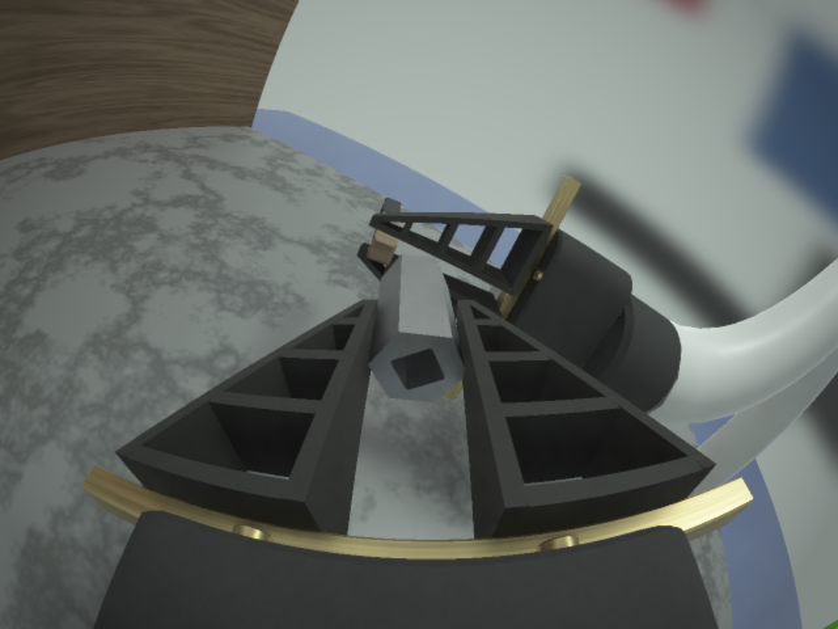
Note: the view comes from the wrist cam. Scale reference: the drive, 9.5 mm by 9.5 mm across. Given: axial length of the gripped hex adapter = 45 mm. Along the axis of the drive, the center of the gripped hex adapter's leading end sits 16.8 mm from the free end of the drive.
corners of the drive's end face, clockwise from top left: x=375, y=238, x=395, y=246, x=387, y=264, x=368, y=257
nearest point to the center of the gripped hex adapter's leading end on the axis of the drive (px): x=378, y=266
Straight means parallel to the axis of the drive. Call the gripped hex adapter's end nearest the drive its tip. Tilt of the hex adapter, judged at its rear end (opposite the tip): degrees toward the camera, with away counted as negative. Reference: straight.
-4°
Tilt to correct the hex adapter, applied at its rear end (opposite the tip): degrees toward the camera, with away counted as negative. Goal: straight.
4°
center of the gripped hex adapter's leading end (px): x=414, y=282
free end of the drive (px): x=381, y=251
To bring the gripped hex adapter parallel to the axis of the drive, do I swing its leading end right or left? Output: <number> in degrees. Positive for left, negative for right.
1
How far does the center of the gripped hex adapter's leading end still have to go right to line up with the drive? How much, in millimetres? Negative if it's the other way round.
-12
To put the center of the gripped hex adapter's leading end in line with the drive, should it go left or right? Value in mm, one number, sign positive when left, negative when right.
12
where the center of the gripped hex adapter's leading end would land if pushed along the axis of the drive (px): x=413, y=266
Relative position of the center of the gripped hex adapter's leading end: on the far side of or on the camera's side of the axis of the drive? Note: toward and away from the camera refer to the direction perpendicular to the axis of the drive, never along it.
far side
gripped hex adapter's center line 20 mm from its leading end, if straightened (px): x=417, y=308
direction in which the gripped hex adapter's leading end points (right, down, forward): [-0.03, -0.52, 0.85]
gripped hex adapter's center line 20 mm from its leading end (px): x=416, y=313
